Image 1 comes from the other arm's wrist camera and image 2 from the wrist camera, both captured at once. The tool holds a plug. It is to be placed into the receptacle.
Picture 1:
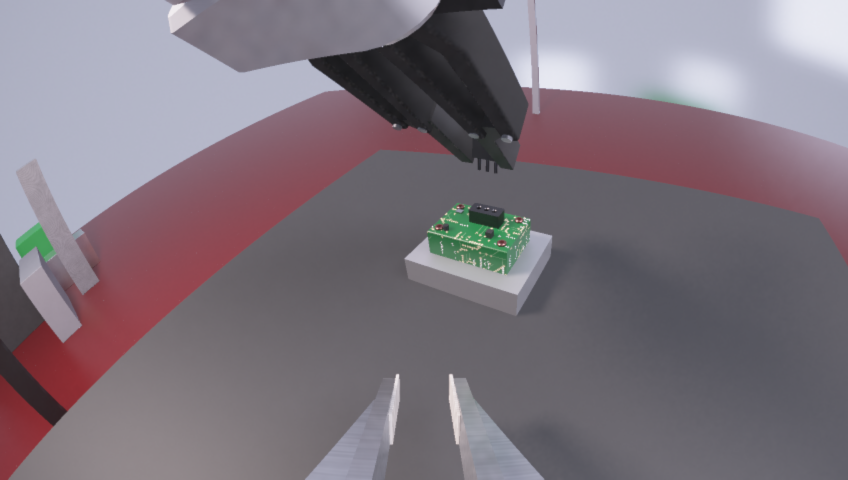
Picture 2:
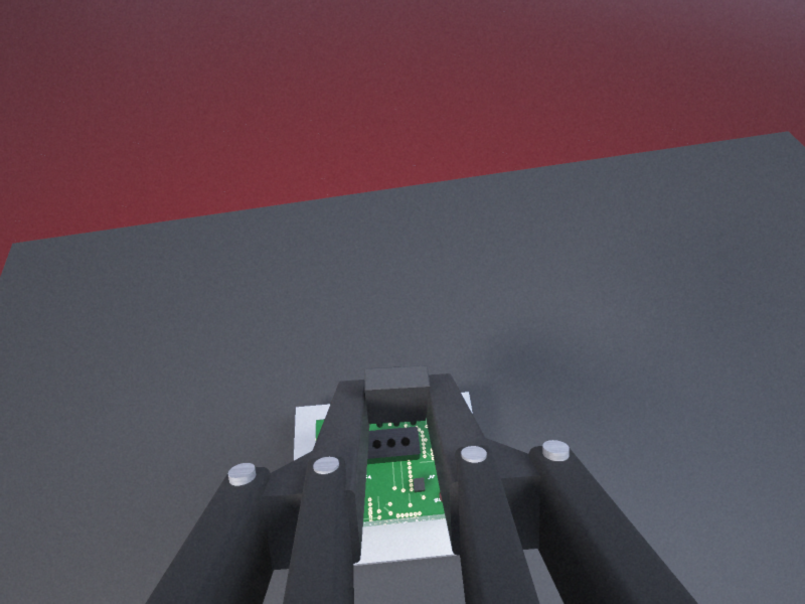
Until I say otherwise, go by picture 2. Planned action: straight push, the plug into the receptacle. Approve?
No. Swing the plug's upper end 6 degrees toward the bottom of the picture, pivoting on its bottom. Move the plug 2.4 mm to the left and 1.0 mm toward the top of the picture. Then slide it straight in.
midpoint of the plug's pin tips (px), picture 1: (487, 171)
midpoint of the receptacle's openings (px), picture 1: (486, 209)
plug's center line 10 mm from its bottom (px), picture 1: (487, 154)
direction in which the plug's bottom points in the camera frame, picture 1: [0.04, 0.86, 0.50]
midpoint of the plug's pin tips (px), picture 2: (396, 423)
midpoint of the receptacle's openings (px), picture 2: (391, 442)
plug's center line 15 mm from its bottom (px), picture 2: (396, 401)
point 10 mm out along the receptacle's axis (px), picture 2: (390, 434)
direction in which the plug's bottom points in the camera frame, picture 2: [-0.01, 0.63, 0.78]
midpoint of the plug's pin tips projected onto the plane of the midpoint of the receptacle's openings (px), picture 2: (398, 445)
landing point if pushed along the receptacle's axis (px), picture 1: (489, 211)
